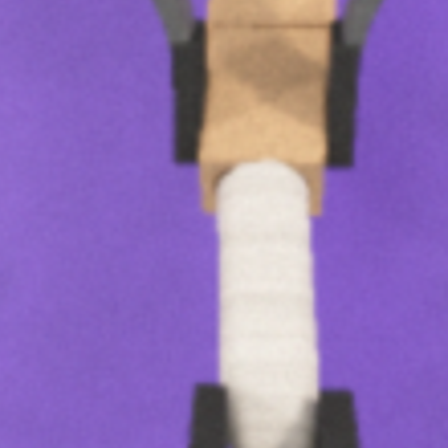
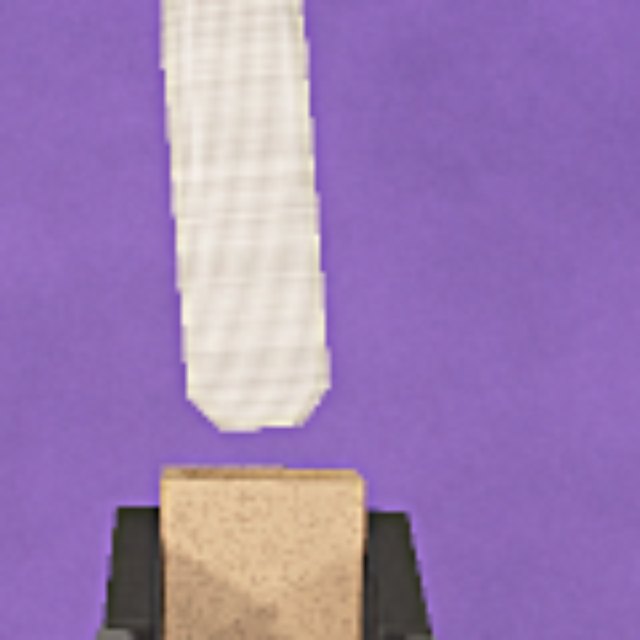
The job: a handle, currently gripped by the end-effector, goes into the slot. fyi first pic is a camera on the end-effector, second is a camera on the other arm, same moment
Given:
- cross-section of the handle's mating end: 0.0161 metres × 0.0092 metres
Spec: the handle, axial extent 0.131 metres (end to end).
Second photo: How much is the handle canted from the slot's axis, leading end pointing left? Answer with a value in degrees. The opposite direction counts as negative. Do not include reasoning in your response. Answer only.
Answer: -4.6
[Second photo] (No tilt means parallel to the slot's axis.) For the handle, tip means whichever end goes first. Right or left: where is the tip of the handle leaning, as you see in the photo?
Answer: right
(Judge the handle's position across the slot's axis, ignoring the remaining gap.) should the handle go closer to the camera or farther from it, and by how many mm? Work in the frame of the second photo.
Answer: farther from the camera, 13.9 mm
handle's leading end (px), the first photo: [261, 171]
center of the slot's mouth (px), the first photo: [261, 188]
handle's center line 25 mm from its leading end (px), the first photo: [265, 281]
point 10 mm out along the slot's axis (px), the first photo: [258, 229]
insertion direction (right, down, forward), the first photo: [0.13, -0.83, 0.54]
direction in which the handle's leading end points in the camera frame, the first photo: [0.05, -0.83, 0.56]
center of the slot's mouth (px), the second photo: [260, 474]
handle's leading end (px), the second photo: [260, 426]
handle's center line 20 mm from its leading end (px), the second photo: [248, 252]
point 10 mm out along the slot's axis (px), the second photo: [261, 393]
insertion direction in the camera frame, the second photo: [0.00, 1.00, 0.05]
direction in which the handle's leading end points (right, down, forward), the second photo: [0.08, 1.00, 0.04]
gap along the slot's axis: 6.9 mm
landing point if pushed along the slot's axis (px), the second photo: [259, 485]
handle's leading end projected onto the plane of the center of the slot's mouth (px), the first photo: [263, 143]
